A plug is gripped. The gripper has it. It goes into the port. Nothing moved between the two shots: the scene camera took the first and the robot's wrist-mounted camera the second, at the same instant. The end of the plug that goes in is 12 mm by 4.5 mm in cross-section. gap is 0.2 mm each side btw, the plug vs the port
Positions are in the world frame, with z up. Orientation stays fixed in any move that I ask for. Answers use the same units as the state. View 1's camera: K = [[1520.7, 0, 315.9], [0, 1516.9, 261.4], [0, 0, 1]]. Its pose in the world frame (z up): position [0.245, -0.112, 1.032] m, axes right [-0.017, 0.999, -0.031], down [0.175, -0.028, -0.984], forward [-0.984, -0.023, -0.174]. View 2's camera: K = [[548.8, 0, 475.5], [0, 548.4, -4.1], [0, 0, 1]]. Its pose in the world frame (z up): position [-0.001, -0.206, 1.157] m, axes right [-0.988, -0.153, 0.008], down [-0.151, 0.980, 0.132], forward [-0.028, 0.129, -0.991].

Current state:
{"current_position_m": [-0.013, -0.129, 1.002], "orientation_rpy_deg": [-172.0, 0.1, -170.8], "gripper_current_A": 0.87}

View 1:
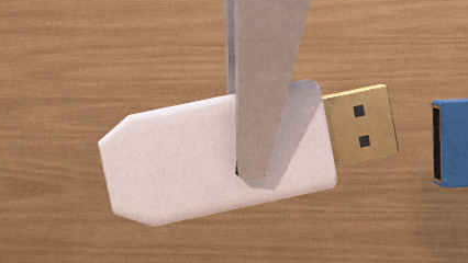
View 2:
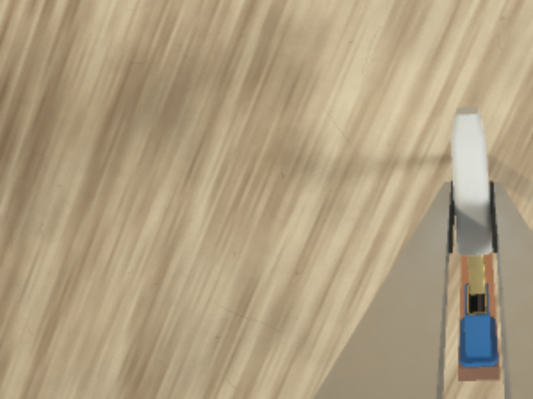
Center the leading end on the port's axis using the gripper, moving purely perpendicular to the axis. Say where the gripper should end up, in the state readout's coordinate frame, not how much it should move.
[-0.013, -0.129, 0.997]

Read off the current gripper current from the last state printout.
0.87 A
